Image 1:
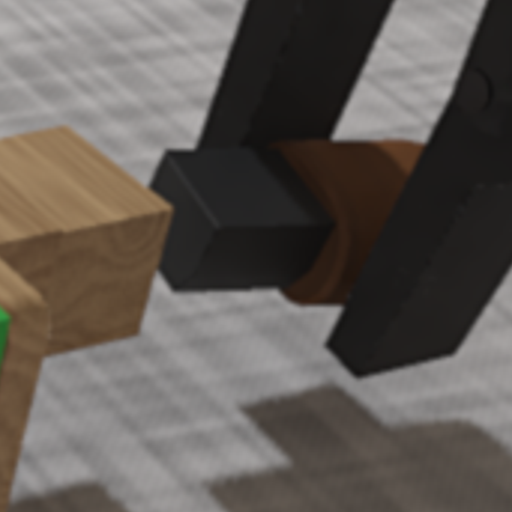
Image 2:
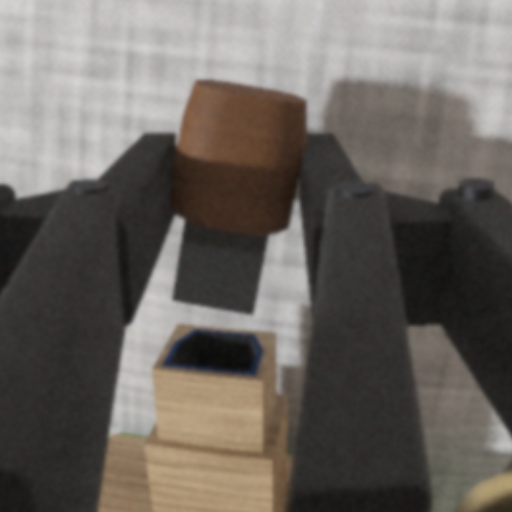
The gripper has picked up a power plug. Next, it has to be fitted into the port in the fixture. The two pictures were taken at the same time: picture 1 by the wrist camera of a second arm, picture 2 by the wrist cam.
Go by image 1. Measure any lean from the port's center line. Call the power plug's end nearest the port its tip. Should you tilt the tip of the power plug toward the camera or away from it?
toward
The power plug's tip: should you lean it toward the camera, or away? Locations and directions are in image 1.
toward
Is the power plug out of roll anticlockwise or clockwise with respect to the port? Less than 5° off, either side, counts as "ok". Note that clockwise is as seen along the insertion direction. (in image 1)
Anticlockwise
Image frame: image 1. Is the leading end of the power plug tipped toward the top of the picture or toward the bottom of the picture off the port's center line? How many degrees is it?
Up, 10°
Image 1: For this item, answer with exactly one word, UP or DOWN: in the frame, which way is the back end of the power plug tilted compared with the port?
DOWN
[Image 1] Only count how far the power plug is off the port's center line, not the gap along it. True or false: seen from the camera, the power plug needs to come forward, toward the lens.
True
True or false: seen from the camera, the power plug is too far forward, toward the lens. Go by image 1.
False
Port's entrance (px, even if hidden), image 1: (102, 229)
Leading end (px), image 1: (171, 227)
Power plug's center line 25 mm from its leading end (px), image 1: (364, 221)
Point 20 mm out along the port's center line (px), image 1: (248, 197)
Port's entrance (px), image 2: (216, 350)
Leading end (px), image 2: (215, 295)
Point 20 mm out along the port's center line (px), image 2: (213, 251)
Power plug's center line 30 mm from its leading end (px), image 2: (243, 132)
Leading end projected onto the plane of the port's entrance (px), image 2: (216, 344)
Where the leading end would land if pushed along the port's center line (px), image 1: (95, 244)
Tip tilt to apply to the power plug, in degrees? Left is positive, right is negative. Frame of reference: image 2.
-10°
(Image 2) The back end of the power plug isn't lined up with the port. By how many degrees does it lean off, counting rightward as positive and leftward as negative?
+10°
